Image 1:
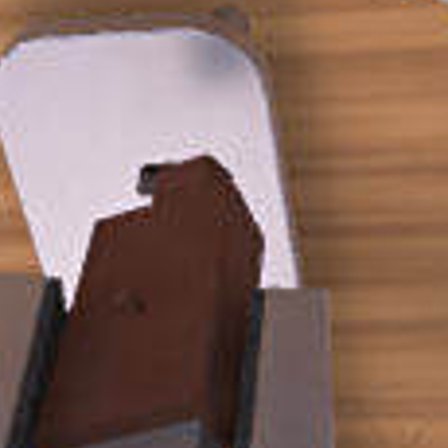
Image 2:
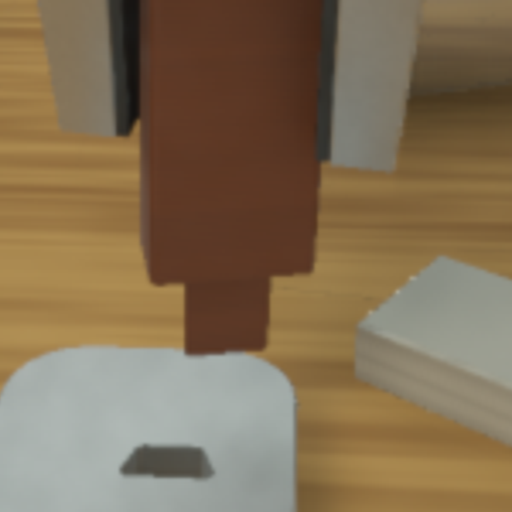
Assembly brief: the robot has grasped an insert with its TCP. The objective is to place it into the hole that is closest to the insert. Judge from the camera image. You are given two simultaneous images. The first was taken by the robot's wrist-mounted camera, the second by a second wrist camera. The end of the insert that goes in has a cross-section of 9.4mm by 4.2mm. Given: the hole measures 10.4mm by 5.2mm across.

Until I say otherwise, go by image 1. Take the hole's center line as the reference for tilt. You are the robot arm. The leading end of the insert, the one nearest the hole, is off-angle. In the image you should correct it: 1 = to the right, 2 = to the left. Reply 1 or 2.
1

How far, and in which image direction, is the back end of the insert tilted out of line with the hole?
3° to the right

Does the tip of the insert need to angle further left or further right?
Further right

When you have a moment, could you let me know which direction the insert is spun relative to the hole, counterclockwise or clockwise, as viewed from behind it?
Counterclockwise

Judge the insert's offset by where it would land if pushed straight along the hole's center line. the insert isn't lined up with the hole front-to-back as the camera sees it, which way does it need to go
back, away from the camera

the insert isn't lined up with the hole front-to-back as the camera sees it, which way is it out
forward, toward the camera

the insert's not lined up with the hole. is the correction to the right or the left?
to the left

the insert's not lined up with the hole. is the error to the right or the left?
to the right
